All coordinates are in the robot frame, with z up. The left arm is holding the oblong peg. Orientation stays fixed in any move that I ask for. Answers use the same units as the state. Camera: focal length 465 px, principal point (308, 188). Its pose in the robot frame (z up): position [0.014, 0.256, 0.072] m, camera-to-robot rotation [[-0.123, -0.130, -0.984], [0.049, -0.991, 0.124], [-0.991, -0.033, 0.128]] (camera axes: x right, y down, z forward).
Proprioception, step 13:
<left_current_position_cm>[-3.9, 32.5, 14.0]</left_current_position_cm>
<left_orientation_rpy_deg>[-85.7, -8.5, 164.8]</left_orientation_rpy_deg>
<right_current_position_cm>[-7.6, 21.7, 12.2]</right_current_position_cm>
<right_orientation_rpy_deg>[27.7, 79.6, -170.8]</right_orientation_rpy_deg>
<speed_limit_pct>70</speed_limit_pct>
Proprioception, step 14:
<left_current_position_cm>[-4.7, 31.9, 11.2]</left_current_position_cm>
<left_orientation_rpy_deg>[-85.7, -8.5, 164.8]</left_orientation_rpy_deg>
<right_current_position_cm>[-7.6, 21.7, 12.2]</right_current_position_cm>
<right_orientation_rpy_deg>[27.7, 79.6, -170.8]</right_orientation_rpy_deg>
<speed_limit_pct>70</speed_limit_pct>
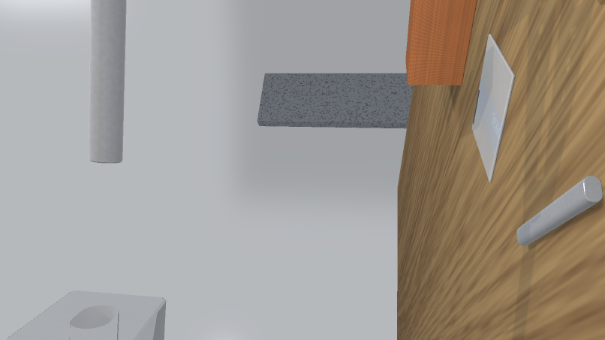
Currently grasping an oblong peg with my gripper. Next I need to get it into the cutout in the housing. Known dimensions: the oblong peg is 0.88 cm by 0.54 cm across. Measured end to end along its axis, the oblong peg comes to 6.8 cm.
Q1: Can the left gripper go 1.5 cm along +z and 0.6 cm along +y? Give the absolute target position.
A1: [-4.7, 32.5, 12.7]
